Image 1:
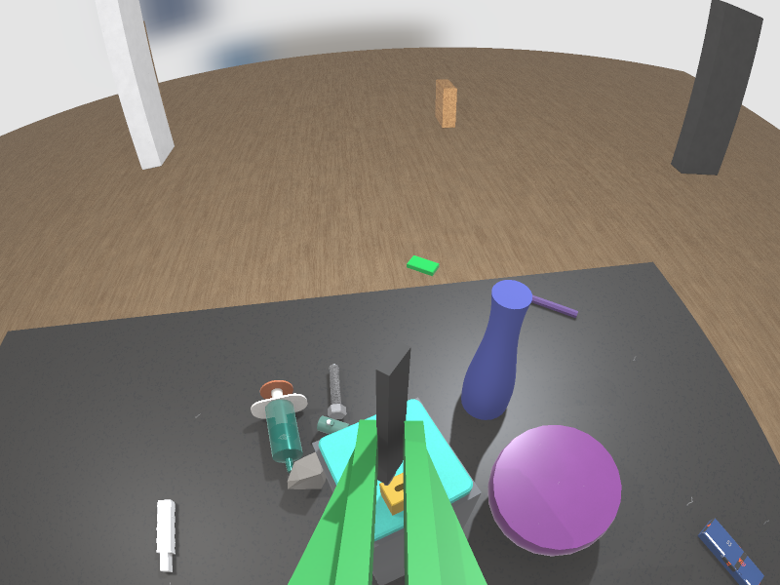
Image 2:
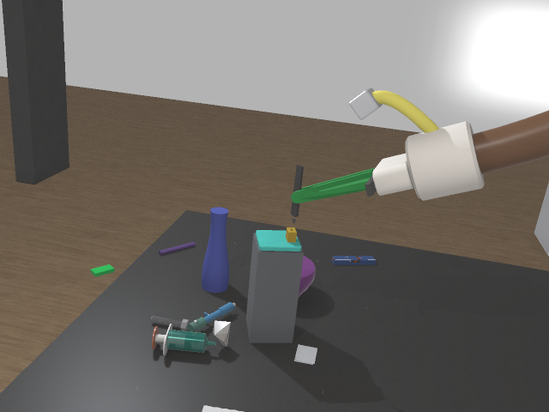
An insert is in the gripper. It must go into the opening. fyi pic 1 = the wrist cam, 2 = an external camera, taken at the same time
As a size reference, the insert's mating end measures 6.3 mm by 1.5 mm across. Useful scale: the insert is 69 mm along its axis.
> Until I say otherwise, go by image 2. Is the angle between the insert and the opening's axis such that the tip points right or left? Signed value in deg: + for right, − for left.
0
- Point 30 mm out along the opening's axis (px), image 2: [294, 206]
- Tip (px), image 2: [293, 223]
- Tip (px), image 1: [389, 481]
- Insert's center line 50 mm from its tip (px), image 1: [392, 407]
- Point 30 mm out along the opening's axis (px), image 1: [403, 452]
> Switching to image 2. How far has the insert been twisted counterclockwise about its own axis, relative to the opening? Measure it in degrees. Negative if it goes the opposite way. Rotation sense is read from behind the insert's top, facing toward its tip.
32
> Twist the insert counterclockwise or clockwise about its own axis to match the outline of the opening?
Clockwise
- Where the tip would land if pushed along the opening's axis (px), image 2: [292, 231]
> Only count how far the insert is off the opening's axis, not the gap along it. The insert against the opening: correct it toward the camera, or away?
away
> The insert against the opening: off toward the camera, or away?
toward the camera
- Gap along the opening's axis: 10.8 mm
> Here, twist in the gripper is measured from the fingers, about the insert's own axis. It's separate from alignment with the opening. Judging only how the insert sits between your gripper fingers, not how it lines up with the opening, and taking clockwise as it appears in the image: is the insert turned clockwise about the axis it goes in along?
Yes
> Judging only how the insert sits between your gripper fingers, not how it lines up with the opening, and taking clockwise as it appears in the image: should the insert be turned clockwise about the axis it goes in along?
No
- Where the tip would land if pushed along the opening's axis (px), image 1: [390, 491]
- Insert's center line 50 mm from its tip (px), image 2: [298, 182]
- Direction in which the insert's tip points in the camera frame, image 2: [-0.10, 0.94, 0.32]
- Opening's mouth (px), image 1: [403, 485]
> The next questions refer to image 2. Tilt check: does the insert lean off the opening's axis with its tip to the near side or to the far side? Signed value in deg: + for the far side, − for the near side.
-2
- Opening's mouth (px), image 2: [291, 229]
